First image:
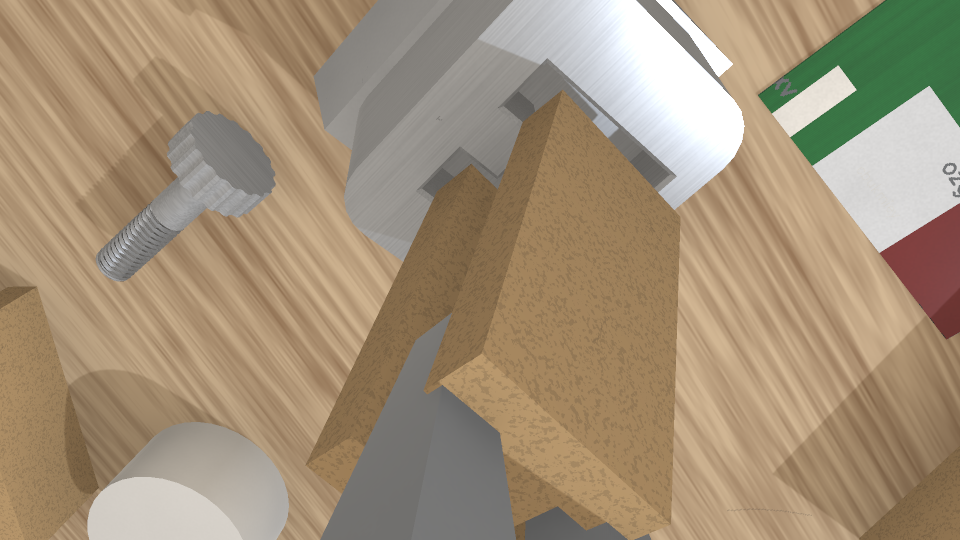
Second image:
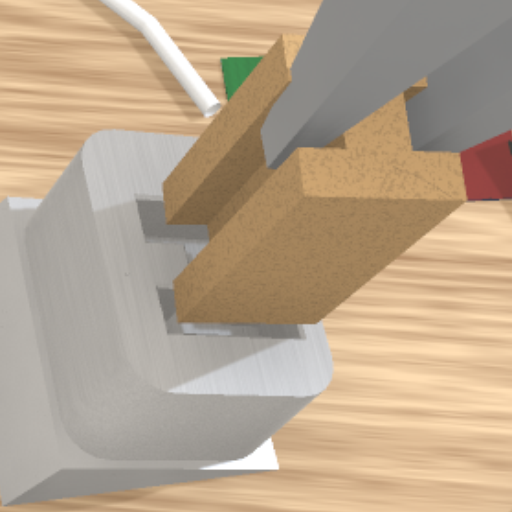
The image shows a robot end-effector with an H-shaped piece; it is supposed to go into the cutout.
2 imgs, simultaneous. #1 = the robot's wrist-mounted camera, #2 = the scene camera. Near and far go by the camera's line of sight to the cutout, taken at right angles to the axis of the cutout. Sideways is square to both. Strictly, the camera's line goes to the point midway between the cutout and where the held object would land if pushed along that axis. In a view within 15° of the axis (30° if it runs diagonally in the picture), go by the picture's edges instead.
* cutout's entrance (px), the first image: (546, 183)
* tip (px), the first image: (556, 203)
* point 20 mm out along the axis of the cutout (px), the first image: (557, 232)
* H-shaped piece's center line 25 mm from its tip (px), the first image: (539, 270)
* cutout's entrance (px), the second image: (220, 266)
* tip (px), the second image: (238, 253)
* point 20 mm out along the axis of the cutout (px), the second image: (258, 225)
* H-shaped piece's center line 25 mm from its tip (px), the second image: (276, 216)
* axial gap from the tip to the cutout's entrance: 6.6 mm
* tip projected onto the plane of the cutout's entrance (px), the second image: (226, 267)
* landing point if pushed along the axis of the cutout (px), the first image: (552, 188)
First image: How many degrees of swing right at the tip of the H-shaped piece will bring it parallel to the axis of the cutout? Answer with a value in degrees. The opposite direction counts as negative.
-14
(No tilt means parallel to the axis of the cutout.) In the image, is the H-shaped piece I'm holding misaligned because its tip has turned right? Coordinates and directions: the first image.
Yes
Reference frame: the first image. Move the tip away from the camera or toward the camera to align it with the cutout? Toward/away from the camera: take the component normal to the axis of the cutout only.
toward
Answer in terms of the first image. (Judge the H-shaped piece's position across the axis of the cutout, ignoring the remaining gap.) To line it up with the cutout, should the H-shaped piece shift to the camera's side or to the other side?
the camera's side
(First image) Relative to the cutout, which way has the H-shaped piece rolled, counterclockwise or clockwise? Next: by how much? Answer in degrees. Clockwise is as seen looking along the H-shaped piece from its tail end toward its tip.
2° clockwise
